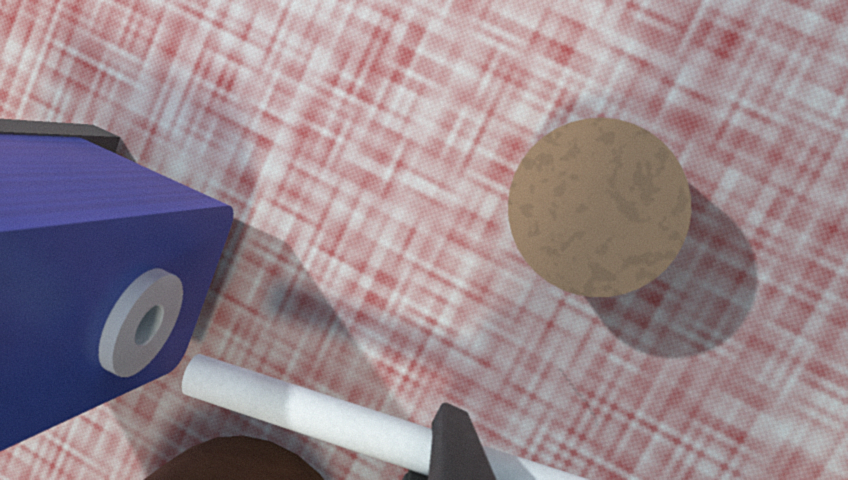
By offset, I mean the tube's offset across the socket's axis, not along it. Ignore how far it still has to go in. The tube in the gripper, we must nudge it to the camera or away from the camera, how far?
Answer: To the camera, 1.7 mm.
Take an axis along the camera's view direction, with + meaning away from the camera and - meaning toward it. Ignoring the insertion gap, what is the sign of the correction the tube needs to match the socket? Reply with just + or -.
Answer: -
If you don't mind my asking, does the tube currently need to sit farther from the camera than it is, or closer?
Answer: closer
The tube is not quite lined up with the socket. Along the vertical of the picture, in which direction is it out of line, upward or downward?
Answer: Downward
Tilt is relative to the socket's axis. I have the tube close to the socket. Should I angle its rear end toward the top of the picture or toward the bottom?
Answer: Bottom
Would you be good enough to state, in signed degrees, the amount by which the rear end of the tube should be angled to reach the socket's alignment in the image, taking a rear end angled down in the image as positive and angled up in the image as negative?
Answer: +8°
